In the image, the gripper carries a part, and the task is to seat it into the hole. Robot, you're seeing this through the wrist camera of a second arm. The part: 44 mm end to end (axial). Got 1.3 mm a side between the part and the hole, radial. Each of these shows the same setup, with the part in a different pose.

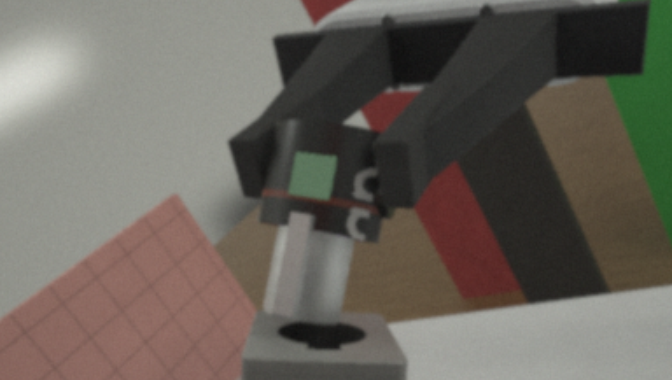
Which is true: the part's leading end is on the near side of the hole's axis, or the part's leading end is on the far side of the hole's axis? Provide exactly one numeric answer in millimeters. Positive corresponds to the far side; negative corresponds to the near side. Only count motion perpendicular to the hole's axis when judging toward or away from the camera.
2.9
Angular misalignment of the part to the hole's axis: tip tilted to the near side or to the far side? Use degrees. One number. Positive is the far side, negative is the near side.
-8
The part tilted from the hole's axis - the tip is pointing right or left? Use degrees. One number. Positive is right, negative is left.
-9
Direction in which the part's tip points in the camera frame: [-0.19, 0.98, -0.04]

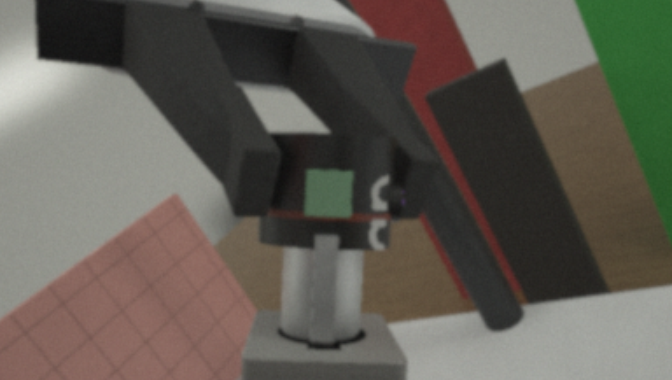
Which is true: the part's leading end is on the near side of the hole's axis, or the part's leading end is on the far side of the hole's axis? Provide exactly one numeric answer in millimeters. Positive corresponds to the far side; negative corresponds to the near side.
0.7
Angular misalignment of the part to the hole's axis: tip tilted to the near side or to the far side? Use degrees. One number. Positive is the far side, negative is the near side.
0
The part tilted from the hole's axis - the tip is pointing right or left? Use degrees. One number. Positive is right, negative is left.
0
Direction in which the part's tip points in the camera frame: [-0.05, 0.99, 0.11]

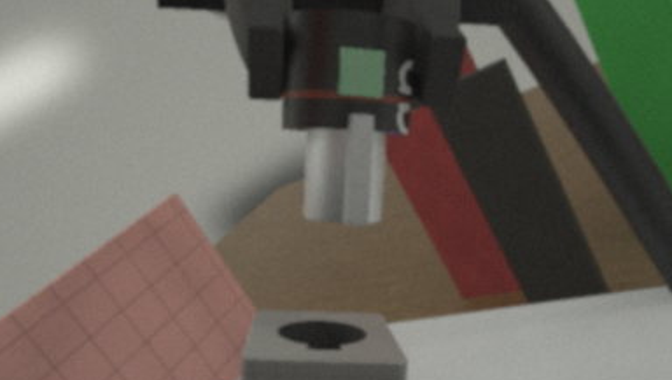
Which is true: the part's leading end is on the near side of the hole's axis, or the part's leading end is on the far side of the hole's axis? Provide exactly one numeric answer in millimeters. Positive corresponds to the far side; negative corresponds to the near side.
5.1
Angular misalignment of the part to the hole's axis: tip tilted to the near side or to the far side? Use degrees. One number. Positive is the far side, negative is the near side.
1
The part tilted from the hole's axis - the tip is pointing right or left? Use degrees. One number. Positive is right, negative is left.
0
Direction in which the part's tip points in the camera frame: [-0.04, 0.99, 0.13]

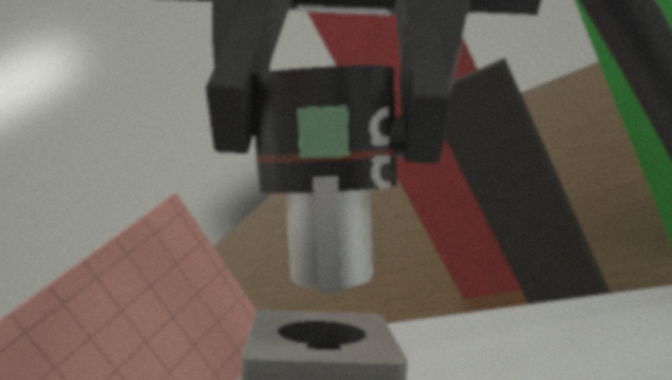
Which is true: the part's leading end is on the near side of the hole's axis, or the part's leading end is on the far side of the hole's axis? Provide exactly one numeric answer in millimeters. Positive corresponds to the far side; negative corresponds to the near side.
-3.2
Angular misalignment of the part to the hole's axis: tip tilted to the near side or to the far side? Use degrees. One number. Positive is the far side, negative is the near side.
4
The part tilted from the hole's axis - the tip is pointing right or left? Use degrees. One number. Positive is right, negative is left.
5
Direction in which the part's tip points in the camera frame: [0.05, 0.98, 0.17]

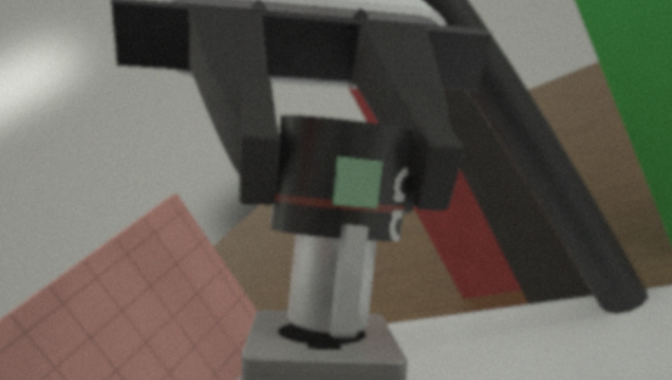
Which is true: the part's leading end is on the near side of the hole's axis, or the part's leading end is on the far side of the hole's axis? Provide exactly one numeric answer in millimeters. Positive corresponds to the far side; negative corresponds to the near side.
-1.7
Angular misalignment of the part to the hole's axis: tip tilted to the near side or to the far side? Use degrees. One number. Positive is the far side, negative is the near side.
0
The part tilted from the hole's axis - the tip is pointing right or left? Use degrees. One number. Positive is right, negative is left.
-3
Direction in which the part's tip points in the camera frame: [-0.10, 0.99, 0.11]

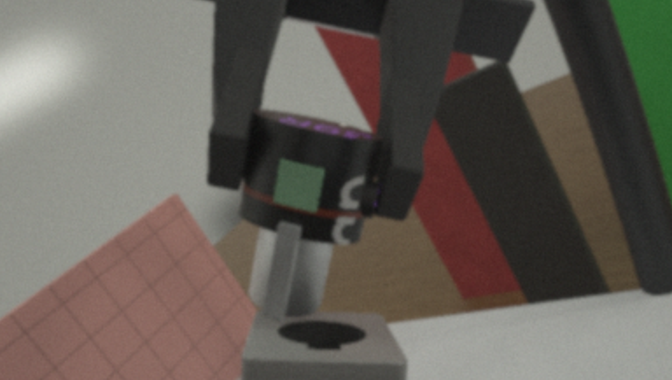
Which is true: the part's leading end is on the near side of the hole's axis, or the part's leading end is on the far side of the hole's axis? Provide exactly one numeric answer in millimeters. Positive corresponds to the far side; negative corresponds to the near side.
12.0
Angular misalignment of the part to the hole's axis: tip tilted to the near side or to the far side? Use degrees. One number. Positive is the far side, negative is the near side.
14
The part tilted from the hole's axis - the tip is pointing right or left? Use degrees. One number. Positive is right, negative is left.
-8
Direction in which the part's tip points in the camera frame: [-0.19, 0.92, 0.33]

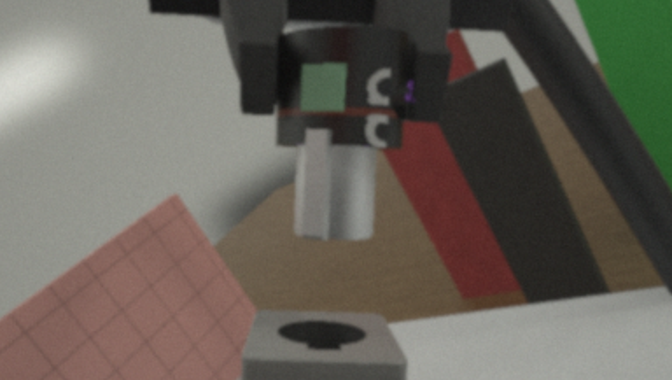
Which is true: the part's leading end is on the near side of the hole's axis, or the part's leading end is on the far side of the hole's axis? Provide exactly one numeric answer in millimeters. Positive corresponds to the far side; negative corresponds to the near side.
3.3
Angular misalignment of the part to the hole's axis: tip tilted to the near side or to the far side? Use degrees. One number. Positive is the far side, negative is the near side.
0
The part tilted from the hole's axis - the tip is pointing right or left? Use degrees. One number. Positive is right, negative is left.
0
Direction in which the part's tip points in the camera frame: [-0.04, 0.99, 0.11]

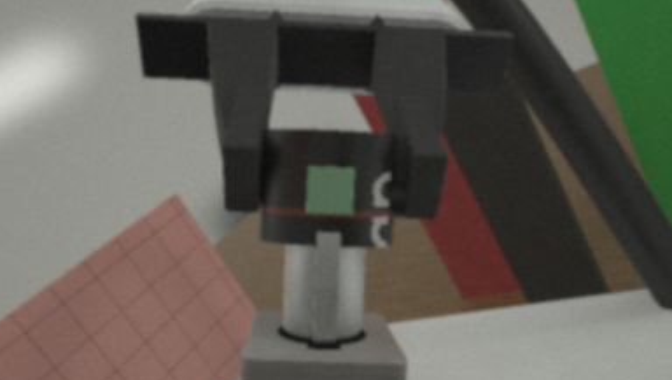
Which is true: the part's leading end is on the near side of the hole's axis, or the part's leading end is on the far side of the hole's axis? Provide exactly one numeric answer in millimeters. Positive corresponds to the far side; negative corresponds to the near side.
0.0
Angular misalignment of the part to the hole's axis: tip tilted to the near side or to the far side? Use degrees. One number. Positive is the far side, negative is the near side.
0
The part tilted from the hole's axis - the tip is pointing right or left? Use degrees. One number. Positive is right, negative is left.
0
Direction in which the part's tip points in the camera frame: [-0.04, 0.99, 0.11]
